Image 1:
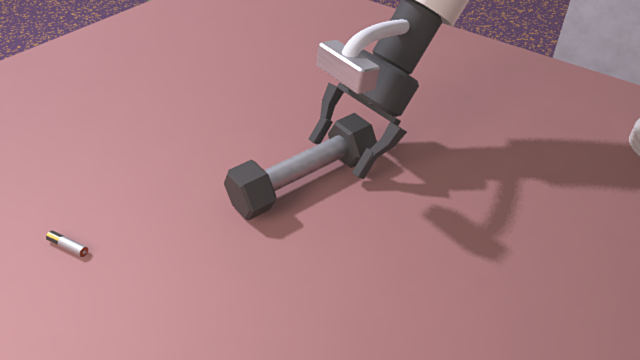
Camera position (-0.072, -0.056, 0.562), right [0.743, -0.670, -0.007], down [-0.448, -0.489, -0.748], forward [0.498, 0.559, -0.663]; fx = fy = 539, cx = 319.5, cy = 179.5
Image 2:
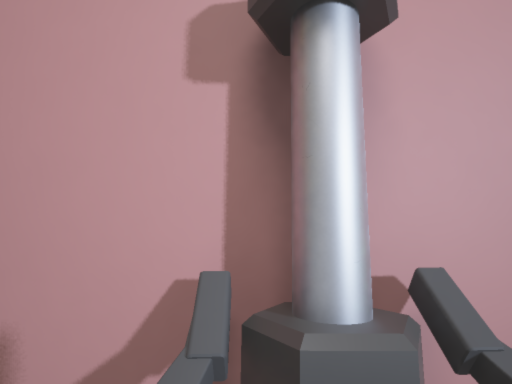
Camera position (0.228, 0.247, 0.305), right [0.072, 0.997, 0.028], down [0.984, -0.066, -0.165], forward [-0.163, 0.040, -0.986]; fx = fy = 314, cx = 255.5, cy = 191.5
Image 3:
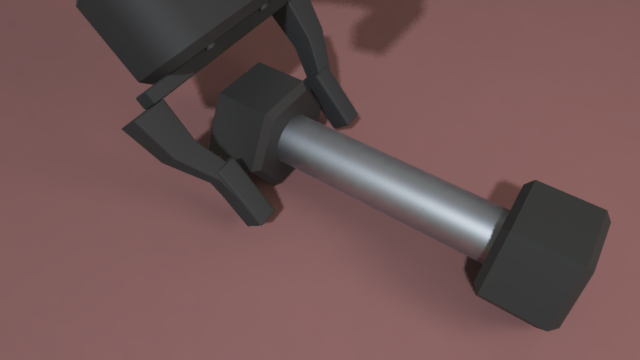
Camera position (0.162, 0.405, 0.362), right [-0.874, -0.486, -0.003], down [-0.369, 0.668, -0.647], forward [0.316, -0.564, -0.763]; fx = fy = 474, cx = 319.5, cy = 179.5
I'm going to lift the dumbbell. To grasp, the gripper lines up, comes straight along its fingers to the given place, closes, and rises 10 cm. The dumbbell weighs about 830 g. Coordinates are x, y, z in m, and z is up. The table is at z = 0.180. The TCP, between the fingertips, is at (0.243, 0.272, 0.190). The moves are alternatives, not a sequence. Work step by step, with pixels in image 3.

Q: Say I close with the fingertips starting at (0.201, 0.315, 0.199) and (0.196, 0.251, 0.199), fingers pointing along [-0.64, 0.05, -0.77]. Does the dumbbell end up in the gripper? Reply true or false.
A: Open fingertips: (345, 258) and (416, 159)
Their height above the table: 0.019 m
Way in: clear.
The fingers overlap it by 0.026 m from their tips.
Width at the pads: 0.023 m
Once gripped, the pads press on it head-on.
Weight: about 830 g
Center of mass: (385, 183)
The pads can hold that.
Answer: true

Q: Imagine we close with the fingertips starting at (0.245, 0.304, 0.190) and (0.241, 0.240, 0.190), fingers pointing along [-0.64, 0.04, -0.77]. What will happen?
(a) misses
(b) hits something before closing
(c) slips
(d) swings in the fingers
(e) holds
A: Open fingertips: (268, 210) and (341, 127)
Their height above the table: 0.010 m
Way in: clear.
The fingers overlap it by 0.053 m from their tips.
Width at the pads: 0.054 m
Once gripped, the pads press on it head-on.
Weight: about 830 g
Center of mass: (385, 183)
That's more twist than the pads can resist.
Answer: d

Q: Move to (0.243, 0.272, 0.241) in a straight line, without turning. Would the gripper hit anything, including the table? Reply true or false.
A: Path of the gripper's tip: (307, 165) to (304, 81)
Height above the table: 0.010 m to 0.061 m
Nothing is in the way.
Answer: false

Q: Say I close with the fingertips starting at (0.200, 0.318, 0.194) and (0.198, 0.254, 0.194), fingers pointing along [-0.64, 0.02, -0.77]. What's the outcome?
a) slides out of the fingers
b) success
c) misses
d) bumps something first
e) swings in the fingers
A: Open fingertips: (343, 270) and (409, 167)
Their height above the table: 0.014 m
Way in: clear.
The fingers overlap it by 0.032 m from their tips.
Width at the pads: 0.024 m
Once gripped, the pads press on it head-on.
Weight: about 830 g
Center of mass: (385, 183)
The pads can hold that.
Answer: b

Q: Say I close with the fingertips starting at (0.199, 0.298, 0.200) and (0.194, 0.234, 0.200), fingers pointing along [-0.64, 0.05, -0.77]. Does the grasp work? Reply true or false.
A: Open fingertips: (368, 228) and (433, 137)
Their height above the table: 0.020 m
Way in: clear.
The fingers overlap it by 0.025 m from their tips.
Width at the pads: 0.023 m
Once gripped, the pads press on it head-on.
Weight: about 830 g
Center of mass: (385, 183)
The pads can hold that.
Answer: true
